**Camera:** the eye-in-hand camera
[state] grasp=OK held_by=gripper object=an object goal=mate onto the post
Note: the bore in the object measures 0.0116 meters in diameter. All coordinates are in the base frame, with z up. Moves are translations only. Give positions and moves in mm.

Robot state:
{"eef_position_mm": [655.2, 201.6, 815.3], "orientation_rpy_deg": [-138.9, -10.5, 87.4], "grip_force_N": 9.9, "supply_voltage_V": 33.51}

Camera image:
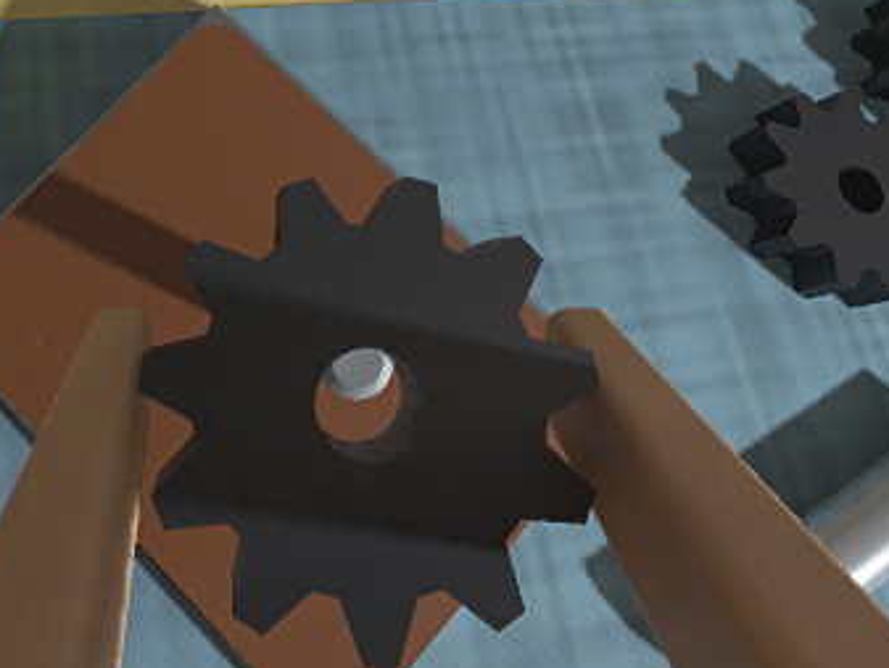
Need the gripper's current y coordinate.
201.6

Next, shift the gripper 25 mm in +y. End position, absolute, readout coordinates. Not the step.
[655.2, 226.6, 815.3]
